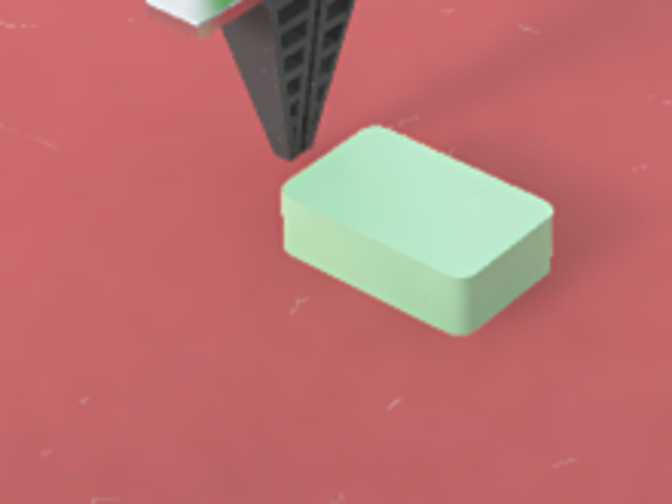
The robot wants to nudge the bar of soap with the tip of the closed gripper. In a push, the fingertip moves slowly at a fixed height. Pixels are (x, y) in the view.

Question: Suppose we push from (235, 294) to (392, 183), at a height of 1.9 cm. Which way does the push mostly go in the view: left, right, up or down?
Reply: right

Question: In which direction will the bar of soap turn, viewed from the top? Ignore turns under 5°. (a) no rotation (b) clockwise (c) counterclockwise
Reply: b
